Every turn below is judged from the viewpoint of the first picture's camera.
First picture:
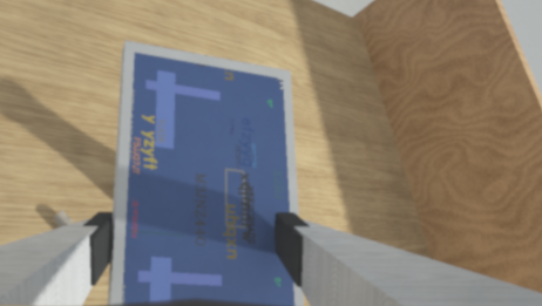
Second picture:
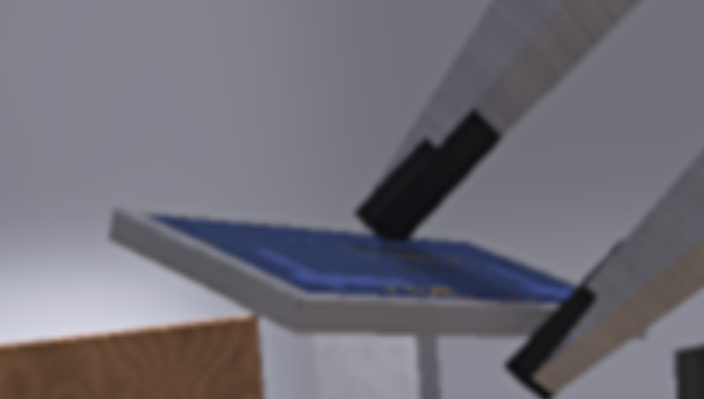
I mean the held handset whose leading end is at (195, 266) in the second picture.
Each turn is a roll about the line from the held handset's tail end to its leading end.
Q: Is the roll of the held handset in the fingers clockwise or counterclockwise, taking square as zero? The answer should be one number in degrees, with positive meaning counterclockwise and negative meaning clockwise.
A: -18
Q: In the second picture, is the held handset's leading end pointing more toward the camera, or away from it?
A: Toward
